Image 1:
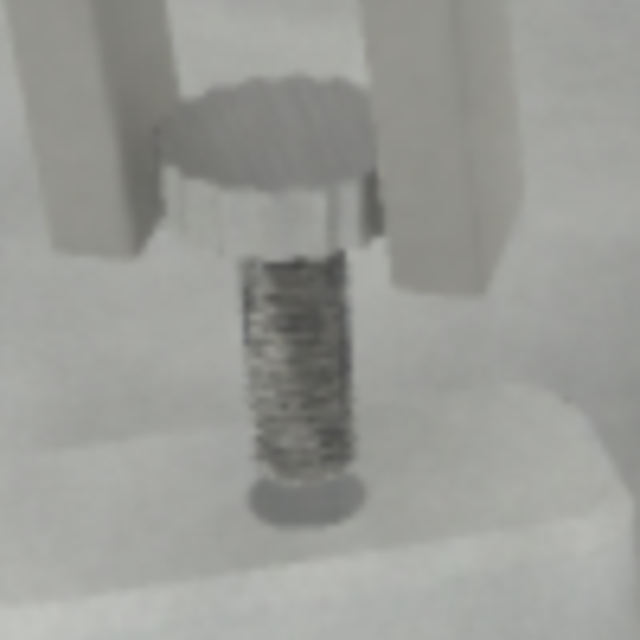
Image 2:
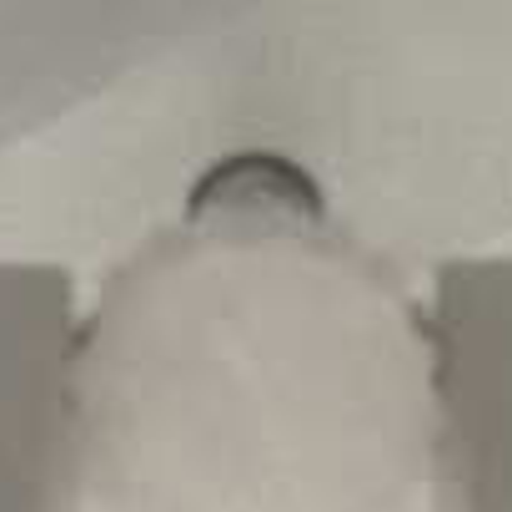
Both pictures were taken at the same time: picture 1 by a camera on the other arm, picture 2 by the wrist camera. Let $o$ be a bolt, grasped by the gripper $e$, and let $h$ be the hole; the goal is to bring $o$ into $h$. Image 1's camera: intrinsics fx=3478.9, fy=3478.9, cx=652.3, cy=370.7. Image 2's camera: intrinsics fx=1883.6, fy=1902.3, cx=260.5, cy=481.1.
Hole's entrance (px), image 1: x=306, y=496
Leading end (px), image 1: x=305, y=459
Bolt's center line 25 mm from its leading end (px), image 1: x=286, y=162
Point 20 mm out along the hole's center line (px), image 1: x=292, y=263
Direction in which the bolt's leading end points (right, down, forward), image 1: [0.00, 0.87, 0.50]
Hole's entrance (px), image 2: x=255, y=219
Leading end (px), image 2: x=253, y=228
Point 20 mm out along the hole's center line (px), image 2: x=257, y=345
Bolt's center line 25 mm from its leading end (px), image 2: x=255, y=399
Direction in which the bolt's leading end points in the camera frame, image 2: [-0.01, -0.46, 0.89]
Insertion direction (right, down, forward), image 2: [-0.01, -0.46, 0.89]
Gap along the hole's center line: 3.0 mm
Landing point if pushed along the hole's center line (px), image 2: x=253, y=212
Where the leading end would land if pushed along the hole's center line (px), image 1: x=307, y=493
